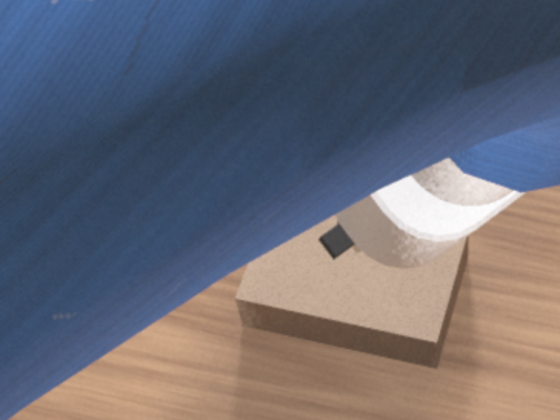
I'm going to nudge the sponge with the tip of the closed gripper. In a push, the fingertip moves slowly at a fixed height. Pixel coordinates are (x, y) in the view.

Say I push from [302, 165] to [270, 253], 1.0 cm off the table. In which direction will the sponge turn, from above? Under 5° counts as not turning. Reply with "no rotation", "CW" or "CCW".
CCW
